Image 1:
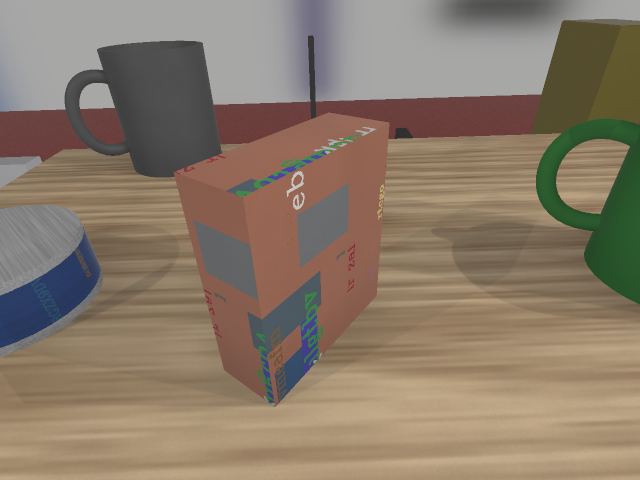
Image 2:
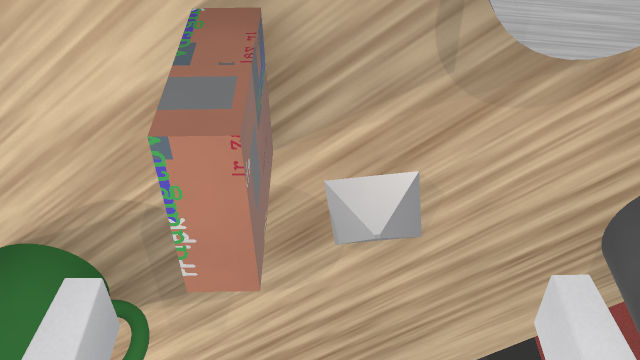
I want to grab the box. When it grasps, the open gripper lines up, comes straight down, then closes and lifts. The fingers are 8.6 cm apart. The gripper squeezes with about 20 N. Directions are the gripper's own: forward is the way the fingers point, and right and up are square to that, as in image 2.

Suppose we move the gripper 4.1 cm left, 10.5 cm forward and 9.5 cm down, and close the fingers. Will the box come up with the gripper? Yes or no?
Yes

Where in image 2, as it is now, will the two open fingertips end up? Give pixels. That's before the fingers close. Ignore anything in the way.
[131, 241] and [330, 240]

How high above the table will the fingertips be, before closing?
6.3 cm

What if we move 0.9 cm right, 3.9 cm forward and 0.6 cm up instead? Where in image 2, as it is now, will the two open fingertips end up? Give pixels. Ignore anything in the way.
[183, 154] and [541, 151]
